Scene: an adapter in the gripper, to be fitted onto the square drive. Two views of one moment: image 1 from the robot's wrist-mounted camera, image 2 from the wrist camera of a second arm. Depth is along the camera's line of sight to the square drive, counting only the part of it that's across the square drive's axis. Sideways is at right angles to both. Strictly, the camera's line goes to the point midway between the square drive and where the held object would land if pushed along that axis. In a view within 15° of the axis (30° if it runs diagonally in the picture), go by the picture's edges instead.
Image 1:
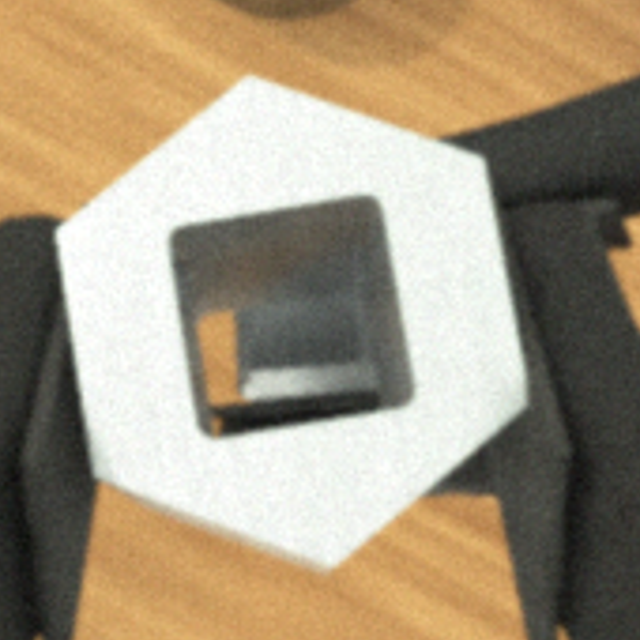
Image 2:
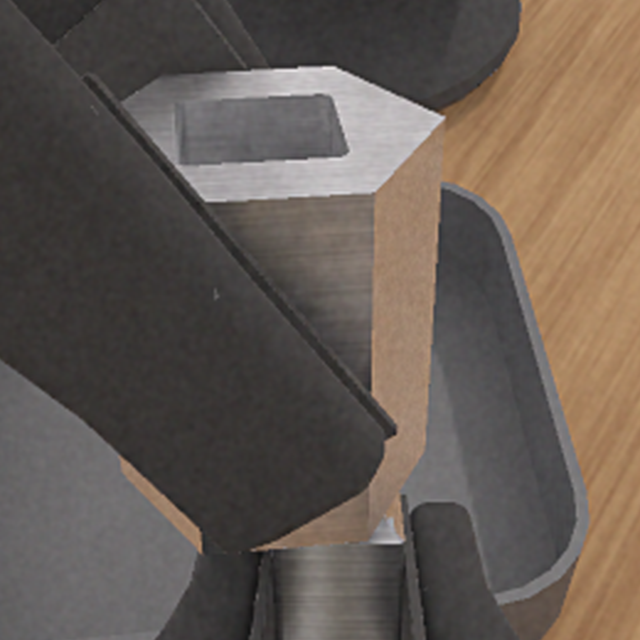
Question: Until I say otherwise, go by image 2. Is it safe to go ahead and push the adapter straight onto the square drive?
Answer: No. Swing the adapter's tail end 14 degrees away from the camera, pivoting on its leading end. Roll it 7 degrees clockwise, as seen from its tail end. Move the adapter 6 mm right and 1 mm towards the camera. Then push it straight on.
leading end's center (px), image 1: [292, 384]
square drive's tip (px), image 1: [303, 312]
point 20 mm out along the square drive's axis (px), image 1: [232, 268]
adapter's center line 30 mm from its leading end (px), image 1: [290, 323]
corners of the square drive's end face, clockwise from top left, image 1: [237, 255], [363, 242], [371, 371], [243, 382]
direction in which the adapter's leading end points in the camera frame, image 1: [0.04, 0.15, 0.99]
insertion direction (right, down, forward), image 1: [0.29, 0.14, 0.95]
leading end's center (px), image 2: [275, 463]
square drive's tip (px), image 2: [338, 498]
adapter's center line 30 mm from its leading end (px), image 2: [259, 164]
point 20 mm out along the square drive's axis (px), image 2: [339, 297]
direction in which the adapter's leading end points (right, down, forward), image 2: [0.01, 0.74, 0.68]
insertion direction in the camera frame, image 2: [0.00, 0.88, 0.47]
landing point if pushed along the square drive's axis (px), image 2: [275, 496]
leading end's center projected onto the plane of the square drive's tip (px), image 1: [303, 389]
